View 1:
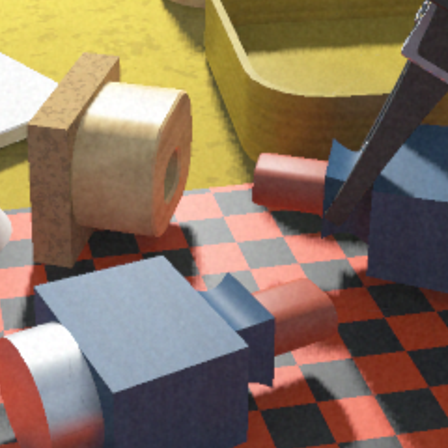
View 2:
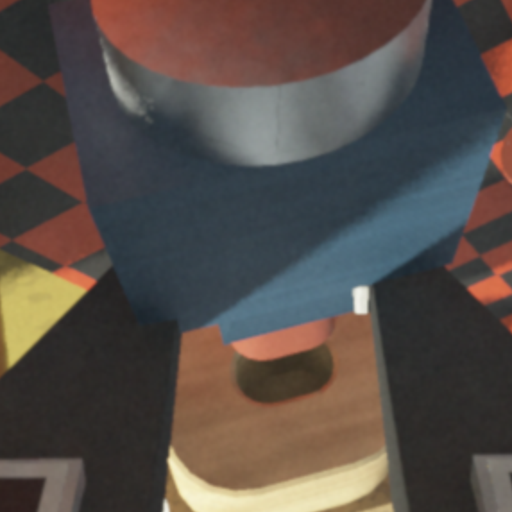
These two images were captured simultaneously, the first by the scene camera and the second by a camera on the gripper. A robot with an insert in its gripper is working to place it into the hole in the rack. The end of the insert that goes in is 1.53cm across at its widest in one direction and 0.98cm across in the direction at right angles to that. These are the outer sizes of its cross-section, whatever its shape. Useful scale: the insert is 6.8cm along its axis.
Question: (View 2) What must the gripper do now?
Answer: Move the insert 1 mm right and 2 mm away from the camera. Then guide it straight in.
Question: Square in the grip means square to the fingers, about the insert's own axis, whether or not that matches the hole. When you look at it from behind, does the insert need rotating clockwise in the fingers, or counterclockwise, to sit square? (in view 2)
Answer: clockwise
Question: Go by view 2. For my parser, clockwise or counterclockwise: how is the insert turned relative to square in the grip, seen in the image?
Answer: counterclockwise
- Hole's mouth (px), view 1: (172,174)
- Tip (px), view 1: (257,177)
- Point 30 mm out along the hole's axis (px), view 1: (293,191)
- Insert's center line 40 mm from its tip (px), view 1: (426,202)
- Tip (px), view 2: (282,323)
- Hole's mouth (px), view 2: (284,366)
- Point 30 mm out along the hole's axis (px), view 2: (287,281)
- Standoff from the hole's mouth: 21 mm
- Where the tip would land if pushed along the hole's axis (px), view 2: (280,378)
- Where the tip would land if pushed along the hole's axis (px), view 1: (173,166)
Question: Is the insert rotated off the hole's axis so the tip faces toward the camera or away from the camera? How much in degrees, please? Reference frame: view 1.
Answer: Toward, 2 deg
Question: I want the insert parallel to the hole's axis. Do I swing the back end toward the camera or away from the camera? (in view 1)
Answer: Toward
